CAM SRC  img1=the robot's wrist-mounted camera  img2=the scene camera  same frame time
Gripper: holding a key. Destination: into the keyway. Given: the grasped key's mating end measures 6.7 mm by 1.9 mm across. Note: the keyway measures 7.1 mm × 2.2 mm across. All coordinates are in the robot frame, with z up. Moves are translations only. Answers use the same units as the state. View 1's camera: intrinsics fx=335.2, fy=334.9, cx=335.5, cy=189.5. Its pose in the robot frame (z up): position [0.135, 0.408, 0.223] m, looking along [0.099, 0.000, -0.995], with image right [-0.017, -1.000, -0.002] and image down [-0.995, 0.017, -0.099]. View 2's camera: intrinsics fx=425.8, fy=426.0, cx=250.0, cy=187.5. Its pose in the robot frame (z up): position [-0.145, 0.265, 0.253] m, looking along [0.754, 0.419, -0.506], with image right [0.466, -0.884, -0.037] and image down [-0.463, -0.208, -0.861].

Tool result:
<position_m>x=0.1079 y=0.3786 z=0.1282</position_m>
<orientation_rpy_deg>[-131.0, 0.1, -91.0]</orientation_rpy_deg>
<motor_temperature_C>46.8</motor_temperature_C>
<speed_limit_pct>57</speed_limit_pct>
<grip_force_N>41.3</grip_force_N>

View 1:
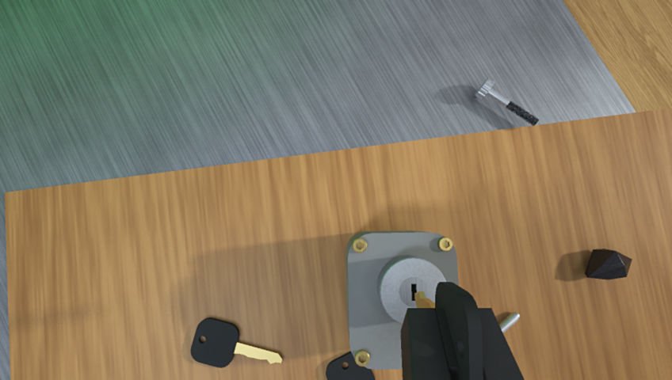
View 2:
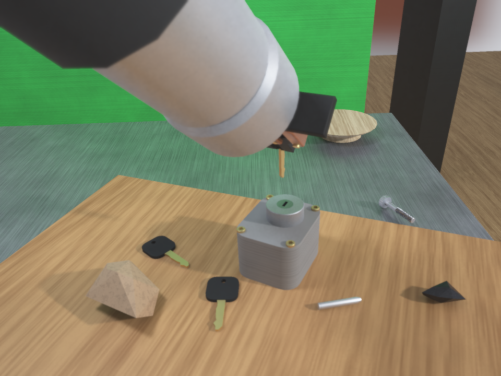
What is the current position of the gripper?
x=0.1079 y=0.3786 z=0.1282
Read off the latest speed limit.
57%
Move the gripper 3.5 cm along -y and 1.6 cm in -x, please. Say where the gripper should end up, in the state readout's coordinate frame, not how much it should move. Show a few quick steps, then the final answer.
Now at x=0.1079 y=0.3786 z=0.1282
Move by x=-0.0160 y=-0.0350 z=0.0000
x: 0.1079 - 0.0160 = 0.0919
y: 0.3786 - 0.0350 = 0.3436
z: 0.1282 + 0.0000 = 0.1282
So: x=0.0919 y=0.3436 z=0.1282
